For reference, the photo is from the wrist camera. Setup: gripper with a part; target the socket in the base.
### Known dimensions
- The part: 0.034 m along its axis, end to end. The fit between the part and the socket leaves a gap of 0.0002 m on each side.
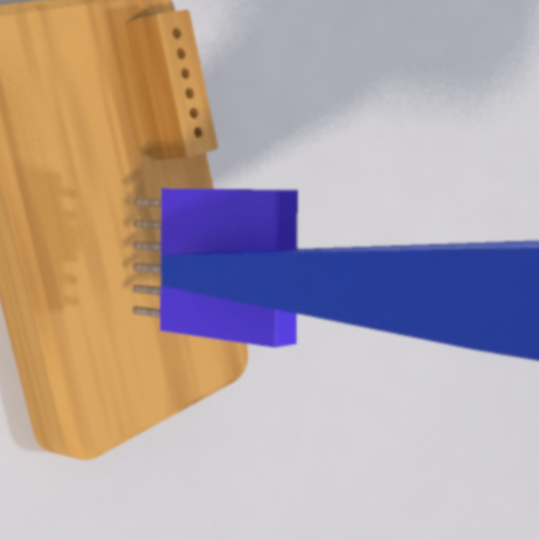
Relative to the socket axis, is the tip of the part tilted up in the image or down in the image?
Up
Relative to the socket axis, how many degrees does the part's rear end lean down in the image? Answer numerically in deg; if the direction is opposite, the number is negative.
2
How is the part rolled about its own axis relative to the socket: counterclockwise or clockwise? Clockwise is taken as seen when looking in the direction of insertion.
Clockwise
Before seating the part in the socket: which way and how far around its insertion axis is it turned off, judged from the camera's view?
clockwise 15°
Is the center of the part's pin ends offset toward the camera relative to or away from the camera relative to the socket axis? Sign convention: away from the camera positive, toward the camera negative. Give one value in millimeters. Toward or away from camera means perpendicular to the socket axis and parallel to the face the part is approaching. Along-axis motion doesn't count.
-15.0
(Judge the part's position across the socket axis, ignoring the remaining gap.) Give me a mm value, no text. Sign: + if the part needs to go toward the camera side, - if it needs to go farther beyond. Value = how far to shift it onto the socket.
-15.0
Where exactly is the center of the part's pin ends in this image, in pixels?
x=135, y=256
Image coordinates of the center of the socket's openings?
x=188, y=83
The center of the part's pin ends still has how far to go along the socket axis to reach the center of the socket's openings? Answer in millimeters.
1.4 mm
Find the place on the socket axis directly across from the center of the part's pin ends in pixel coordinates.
x=193, y=82
